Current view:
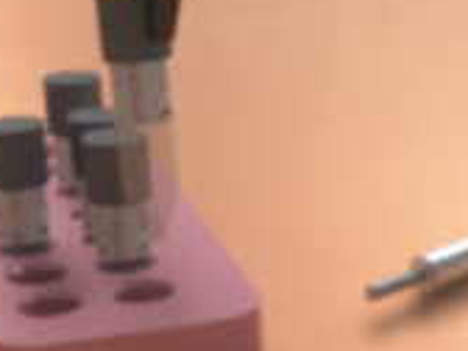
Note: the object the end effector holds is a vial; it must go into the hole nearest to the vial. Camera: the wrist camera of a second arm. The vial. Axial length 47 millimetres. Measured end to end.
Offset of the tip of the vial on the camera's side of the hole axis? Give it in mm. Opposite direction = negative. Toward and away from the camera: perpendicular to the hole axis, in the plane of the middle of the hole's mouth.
1
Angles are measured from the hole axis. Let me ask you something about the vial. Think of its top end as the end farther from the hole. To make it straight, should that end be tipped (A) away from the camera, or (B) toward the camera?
B
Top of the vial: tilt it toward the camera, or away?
Toward
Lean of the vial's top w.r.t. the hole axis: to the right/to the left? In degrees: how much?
Left, 1.9°
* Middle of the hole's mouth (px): [141, 291]
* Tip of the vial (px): [157, 239]
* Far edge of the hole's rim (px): [141, 281]
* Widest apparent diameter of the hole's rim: 60 px
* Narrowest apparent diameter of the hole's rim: 21 px
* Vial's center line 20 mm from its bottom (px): [146, 134]
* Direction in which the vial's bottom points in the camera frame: [0.06, 0.95, 0.30]
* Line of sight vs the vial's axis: 75.2°
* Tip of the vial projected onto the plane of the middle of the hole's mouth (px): [161, 292]
